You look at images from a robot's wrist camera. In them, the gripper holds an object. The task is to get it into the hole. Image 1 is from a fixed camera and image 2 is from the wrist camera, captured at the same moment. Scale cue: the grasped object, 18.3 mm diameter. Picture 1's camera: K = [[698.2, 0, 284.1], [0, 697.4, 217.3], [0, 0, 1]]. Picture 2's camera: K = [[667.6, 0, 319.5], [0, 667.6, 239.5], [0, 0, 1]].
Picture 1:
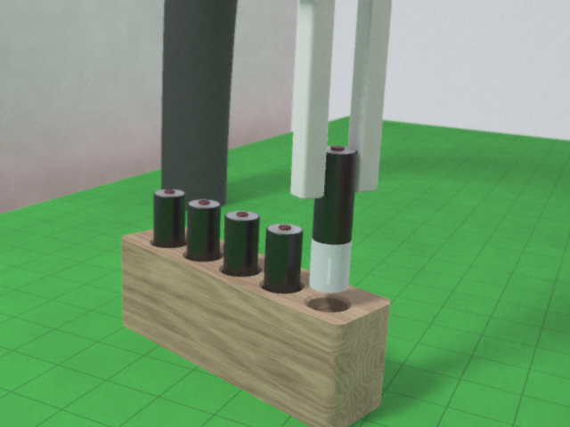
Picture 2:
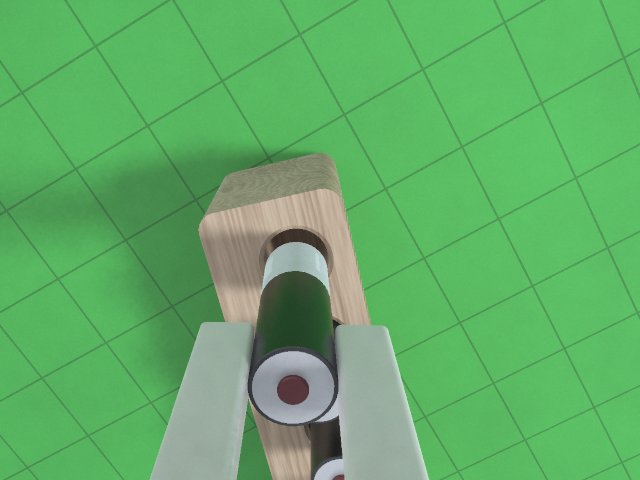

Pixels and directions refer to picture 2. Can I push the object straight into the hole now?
Yes. It's lined up and straight, so guide it straight in.
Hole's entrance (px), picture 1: (327, 302)
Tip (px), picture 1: (328, 286)
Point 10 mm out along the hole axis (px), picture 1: (329, 283)
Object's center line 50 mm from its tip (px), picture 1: (335, 182)
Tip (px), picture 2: (296, 271)
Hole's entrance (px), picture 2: (296, 260)
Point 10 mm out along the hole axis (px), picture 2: (295, 272)
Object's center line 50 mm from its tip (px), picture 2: (294, 352)
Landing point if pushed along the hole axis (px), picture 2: (296, 261)
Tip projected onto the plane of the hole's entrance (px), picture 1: (327, 302)
